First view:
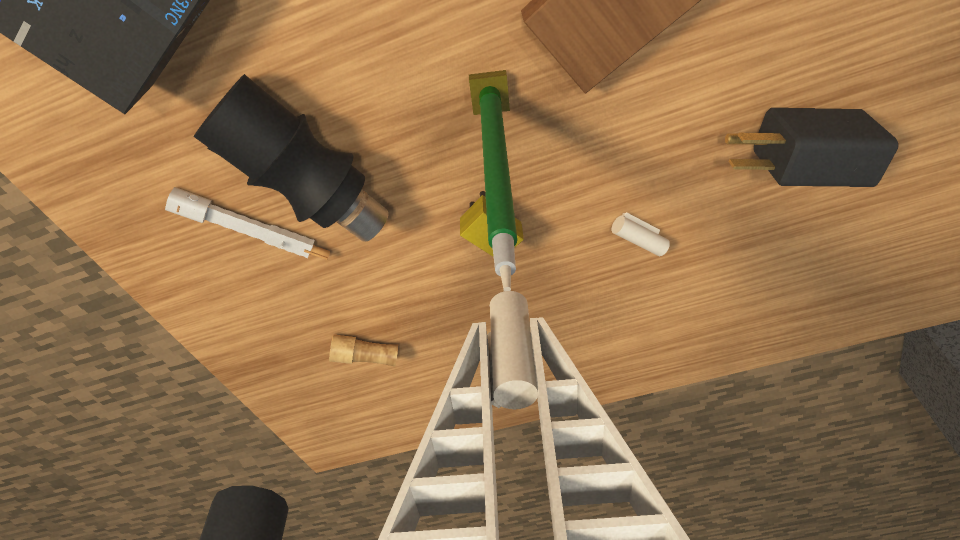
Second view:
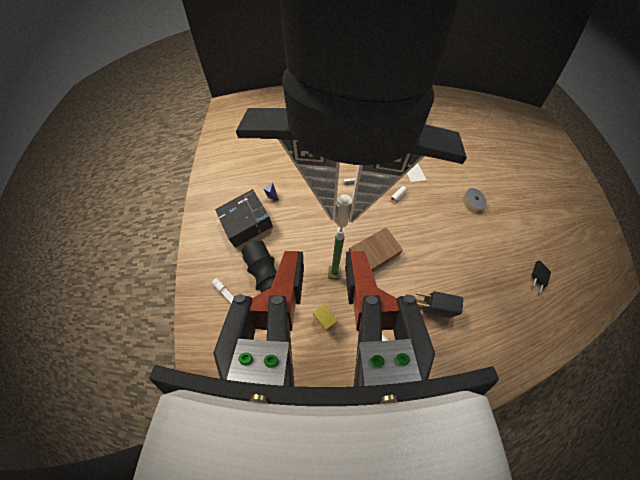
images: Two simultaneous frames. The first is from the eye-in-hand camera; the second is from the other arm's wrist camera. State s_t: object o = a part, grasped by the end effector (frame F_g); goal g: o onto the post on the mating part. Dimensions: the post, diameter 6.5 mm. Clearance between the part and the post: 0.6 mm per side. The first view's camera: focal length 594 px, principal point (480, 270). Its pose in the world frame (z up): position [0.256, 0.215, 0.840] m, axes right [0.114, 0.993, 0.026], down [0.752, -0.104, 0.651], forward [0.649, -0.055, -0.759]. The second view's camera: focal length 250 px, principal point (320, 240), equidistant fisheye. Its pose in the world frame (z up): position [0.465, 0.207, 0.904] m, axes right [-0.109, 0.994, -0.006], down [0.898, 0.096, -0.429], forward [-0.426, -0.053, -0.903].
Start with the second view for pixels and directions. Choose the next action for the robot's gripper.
It's lined up and straight, so push it straight on.

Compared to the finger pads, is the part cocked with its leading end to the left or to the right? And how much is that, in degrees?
0°

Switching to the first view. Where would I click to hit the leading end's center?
(508, 304)

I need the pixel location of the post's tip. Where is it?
(507, 289)

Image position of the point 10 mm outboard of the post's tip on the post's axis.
(509, 315)

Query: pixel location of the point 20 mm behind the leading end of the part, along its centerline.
(513, 361)

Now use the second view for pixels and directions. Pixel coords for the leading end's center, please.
(342, 222)

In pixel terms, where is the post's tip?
(341, 225)

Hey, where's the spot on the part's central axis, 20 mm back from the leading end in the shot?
(343, 208)

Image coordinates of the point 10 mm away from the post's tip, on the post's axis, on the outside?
(342, 219)

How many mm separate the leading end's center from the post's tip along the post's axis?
5.9 mm

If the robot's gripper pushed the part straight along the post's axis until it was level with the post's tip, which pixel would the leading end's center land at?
(341, 225)

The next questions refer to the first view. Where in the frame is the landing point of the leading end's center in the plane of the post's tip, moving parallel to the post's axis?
(507, 289)

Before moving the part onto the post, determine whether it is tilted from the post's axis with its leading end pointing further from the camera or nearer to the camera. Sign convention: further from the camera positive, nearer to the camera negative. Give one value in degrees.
2

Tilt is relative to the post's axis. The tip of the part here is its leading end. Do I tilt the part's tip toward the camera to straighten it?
Yes.
